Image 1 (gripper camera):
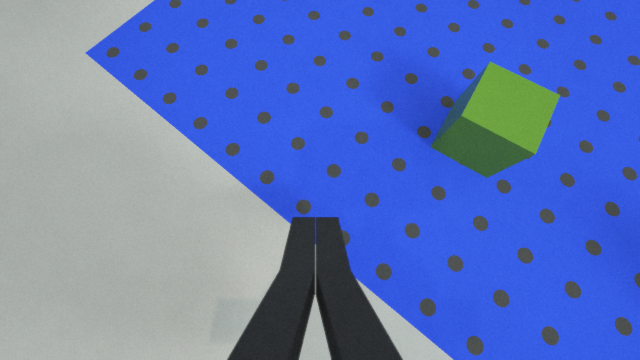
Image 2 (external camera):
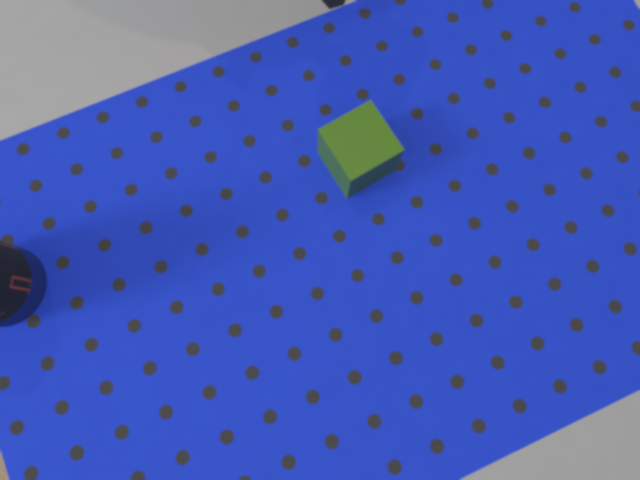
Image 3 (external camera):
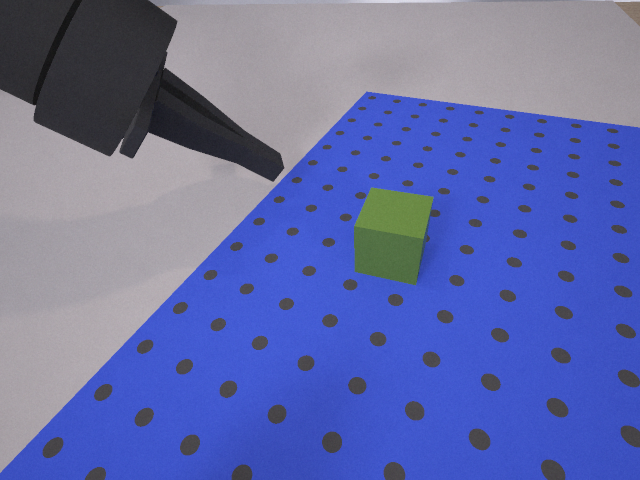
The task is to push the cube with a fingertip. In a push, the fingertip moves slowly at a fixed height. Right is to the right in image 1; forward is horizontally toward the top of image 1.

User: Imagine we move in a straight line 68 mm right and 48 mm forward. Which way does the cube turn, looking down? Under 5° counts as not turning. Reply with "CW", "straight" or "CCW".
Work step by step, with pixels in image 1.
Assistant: The push goes from (315, 228) to (461, 123).
In image 1, it goes mostly right.
The center of mass is at (488, 123).
The push's line passes above the center of mass.
Pushing right, above the center of mass, turns it clockwise.
Answer: CW
